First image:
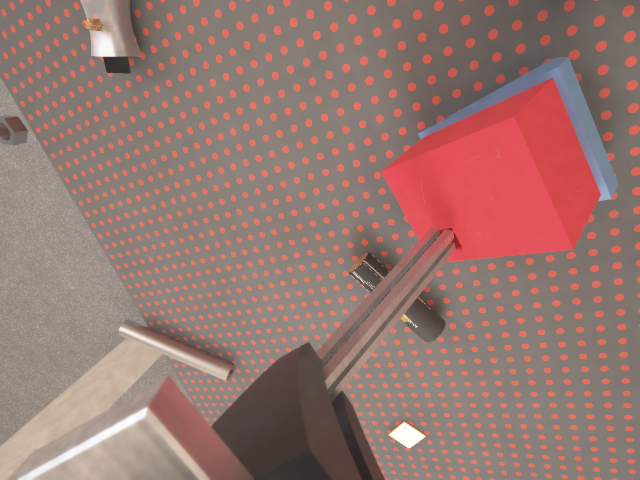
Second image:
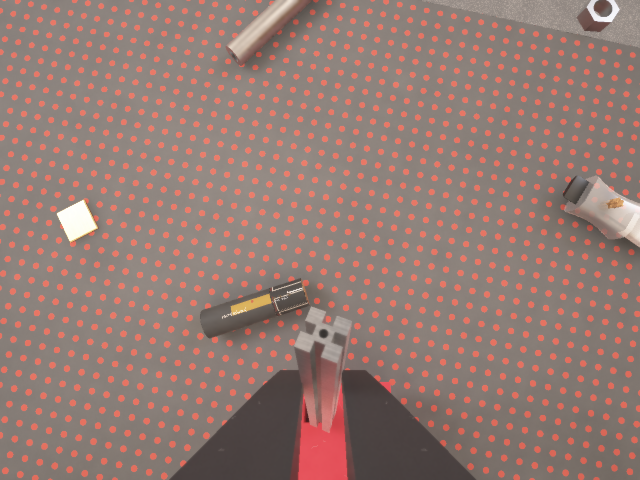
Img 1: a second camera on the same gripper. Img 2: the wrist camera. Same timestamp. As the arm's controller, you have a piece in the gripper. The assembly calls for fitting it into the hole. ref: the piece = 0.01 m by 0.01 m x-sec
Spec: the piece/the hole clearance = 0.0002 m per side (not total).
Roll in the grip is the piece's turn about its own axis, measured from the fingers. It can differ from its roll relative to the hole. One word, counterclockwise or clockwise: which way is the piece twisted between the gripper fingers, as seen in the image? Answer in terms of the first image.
clockwise

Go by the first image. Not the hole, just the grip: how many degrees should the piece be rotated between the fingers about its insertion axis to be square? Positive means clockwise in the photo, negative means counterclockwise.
-21°

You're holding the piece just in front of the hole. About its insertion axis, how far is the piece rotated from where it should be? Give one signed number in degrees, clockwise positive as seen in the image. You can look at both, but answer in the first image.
+21°

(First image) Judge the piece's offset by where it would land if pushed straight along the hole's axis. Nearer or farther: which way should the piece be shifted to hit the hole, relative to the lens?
Farther

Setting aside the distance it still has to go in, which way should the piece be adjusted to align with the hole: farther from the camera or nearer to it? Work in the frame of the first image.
Farther
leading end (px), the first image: (443, 238)
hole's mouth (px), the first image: (446, 239)
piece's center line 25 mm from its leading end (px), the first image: (413, 272)
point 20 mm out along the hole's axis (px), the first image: (424, 265)
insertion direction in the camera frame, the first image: [0.65, -0.55, 0.53]
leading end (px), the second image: (323, 418)
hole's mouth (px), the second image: (314, 411)
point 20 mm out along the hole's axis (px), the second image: (314, 403)
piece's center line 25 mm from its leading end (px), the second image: (323, 409)
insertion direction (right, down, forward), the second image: [0.00, 0.56, 0.83]
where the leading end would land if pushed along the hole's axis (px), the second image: (323, 420)
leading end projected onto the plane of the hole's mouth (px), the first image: (450, 230)
